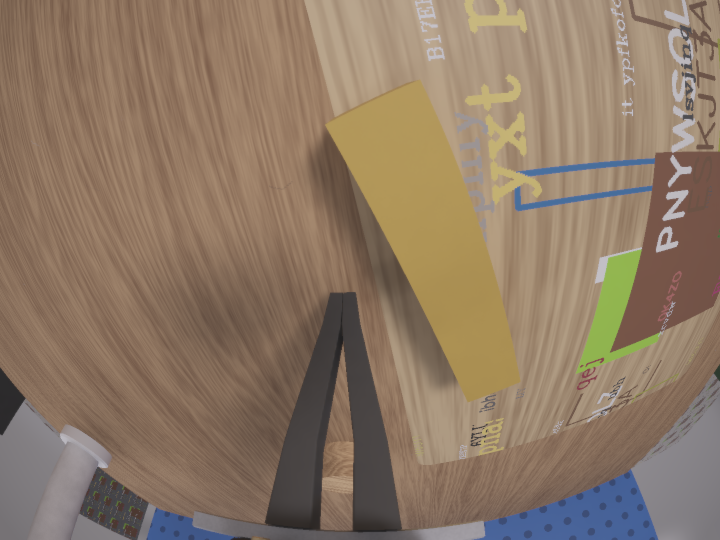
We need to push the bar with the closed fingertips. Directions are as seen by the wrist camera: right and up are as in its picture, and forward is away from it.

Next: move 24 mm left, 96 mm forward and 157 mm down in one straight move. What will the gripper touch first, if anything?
The cylinder

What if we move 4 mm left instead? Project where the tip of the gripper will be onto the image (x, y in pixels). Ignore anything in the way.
(334, 302)

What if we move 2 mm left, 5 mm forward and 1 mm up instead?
(341, 299)
